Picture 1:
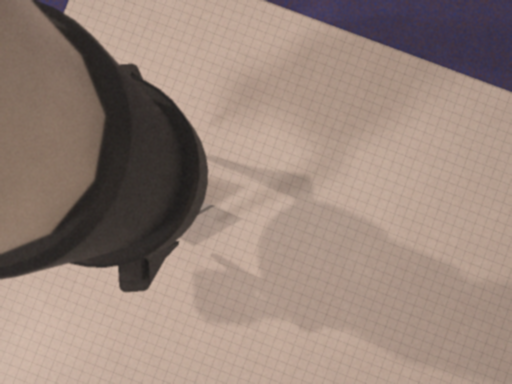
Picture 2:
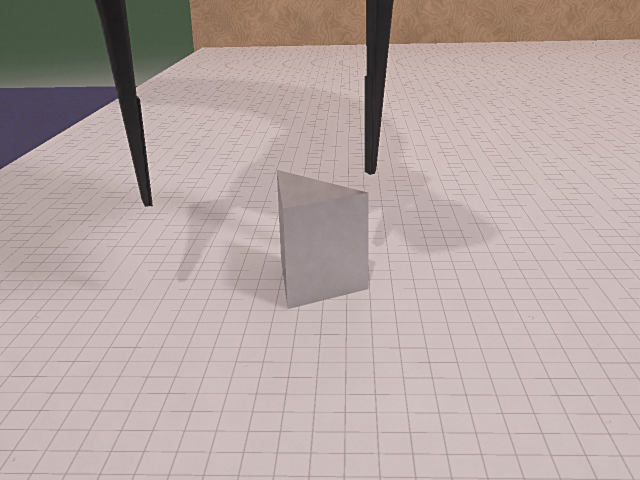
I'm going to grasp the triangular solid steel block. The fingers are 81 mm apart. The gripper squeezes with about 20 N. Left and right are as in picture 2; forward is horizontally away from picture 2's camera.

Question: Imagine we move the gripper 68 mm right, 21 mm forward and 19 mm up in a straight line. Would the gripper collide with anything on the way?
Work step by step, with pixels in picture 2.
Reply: Path of the gripper's tip: (265, 187) to (446, 119)
Height above the table: 41 mm to 60 mm
Nothing is in the way.
Answer: No
